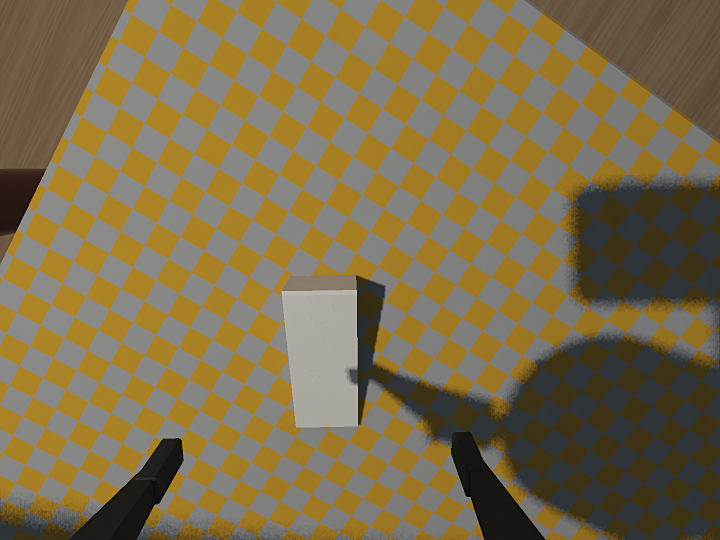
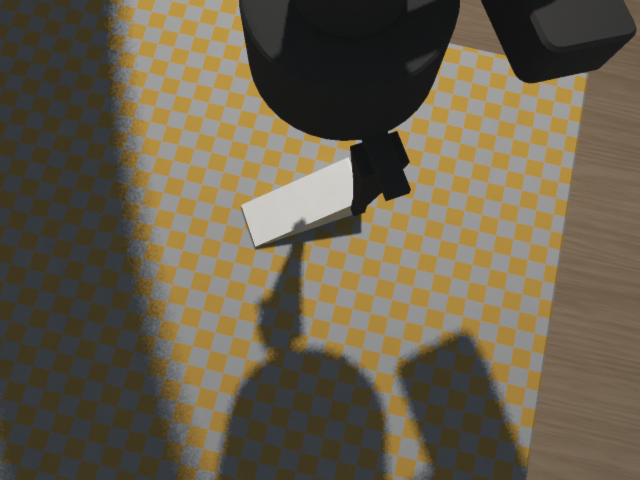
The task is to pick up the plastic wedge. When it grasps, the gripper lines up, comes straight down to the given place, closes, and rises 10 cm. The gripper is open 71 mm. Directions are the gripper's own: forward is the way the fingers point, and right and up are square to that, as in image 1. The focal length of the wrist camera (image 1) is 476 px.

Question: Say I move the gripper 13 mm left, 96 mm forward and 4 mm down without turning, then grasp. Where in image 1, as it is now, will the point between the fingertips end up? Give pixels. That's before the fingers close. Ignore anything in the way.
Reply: (304, 335)

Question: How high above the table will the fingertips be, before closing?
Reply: 15 mm

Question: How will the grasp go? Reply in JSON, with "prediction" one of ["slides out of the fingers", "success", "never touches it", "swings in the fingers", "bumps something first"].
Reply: {"prediction": "success"}
